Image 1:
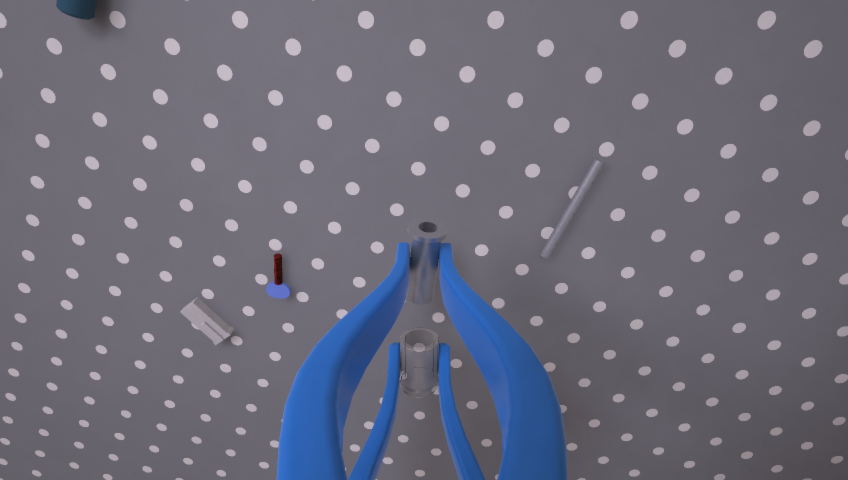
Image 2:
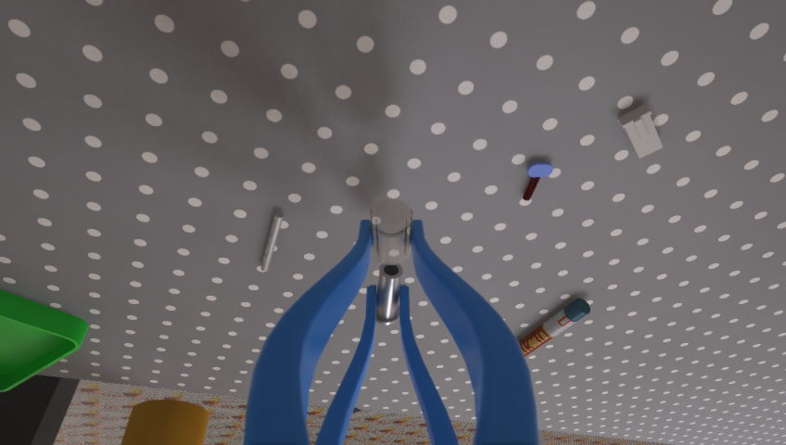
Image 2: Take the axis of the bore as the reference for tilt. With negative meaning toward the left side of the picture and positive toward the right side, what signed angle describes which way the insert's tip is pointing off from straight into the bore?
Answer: +5°
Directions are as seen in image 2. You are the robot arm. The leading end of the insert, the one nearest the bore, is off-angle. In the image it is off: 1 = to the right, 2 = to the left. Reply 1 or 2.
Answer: 1
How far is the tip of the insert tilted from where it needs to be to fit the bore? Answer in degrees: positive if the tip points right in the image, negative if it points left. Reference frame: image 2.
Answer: +5°
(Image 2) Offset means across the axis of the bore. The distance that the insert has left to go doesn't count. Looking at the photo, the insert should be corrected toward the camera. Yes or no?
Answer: Yes
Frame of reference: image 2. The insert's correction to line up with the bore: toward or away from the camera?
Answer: Toward
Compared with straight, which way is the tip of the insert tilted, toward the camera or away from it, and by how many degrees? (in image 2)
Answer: Away from the camera, 10°
